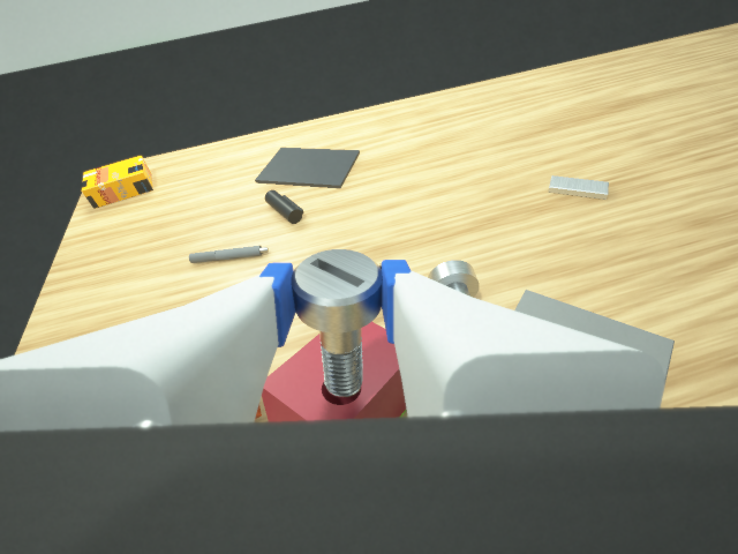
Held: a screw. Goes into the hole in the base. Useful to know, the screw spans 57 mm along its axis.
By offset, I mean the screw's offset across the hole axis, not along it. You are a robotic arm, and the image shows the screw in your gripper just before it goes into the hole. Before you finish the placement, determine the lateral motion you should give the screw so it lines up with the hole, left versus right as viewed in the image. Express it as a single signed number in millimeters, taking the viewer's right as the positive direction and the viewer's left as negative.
-1.2 mm
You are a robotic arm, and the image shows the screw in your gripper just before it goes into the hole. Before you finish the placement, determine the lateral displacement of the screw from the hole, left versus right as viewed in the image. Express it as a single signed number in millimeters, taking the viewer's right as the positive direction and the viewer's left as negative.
+1.2 mm
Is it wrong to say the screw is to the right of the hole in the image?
No
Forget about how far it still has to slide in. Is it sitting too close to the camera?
Yes
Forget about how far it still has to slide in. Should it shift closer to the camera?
No
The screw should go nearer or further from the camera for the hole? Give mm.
Further, 4.6 mm.
